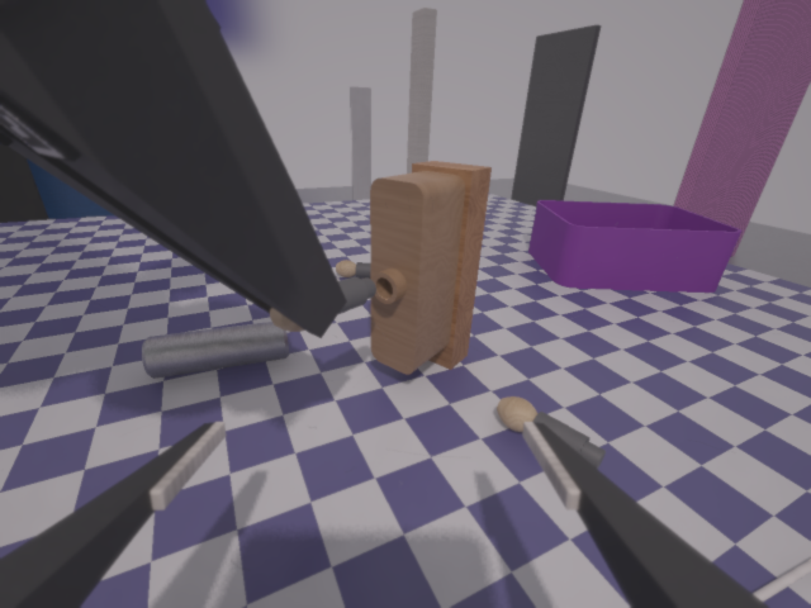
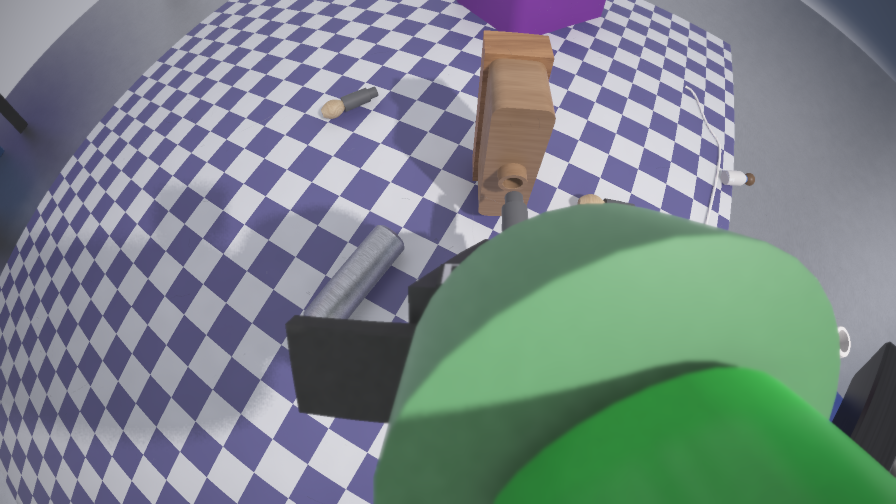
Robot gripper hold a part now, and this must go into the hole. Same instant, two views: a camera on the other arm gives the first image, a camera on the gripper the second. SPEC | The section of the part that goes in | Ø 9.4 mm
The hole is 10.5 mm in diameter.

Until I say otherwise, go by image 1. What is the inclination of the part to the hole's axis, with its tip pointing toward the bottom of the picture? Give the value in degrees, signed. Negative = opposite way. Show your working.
Tip at (368, 287)
30 mm back along its center line: (318, 303)
If it were straight, that would be at (319, 310)
The difference has a component of 6.2 px toward the top of the picture
At about 2.51 px/mm, that's 6.2 / 2.51 = 2.5 mm
Its tail end leans asin(2.5 / 30) = 5° that way, so its tip points toward the bottom of the picture
Answer: 5
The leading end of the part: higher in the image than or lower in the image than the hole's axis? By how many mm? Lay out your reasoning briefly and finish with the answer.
Tip at (368, 287), hole at (384, 288)
Gap along the axis ≈ 10.3 mm
Pushed straight in, it lands at (383, 281)
Its miss has a component of 6.8 px toward the top of the picture
Scale that way ≈ 2.1 px/mm
Offset = 6.8 / 2.1 = 3.2 mm
Answer: 3.2 mm higher
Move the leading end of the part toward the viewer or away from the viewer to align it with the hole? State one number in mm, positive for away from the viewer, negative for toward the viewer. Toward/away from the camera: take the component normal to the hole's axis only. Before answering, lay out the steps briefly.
Image 1: tip at (368, 287), hole at (384, 288)
Image 2: tip at (513, 196), hole at (512, 183)
Let g be the gap along the axis, d the offset away from image 1's camera, and s the offset downward in image 1
s ≈ -3.2 mm
In image 1 it looks 6.1 mm out along the axis: 0.7 g + 0.71 d + 0.01 s = 6.1
In image 2 it looks 0.1 mm across the axis (right is positive): -0.92 d + 0.4 s = 0.1
Solving: g = 10.3 mm, d = -1.5 mm
Answer: 1.5
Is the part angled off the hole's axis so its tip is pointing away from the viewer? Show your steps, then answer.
Tip at (368, 287)
30 mm back along its center line: (318, 303)
If it were straight, that would be at (319, 310)
The difference has a component of 1.6 px toward the viewer
At about 1.48 px/mm, that's 1.6 / 1.48 = 1.1 mm
Its tail end leans asin(1.1 / 30) = 2° that way, so its tip points away from the viewer
Answer: Yes
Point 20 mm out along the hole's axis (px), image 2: (514, 216)
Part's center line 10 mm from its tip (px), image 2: (514, 212)
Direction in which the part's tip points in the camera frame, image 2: [0.04, -0.87, 0.49]
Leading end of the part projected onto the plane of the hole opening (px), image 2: (512, 179)
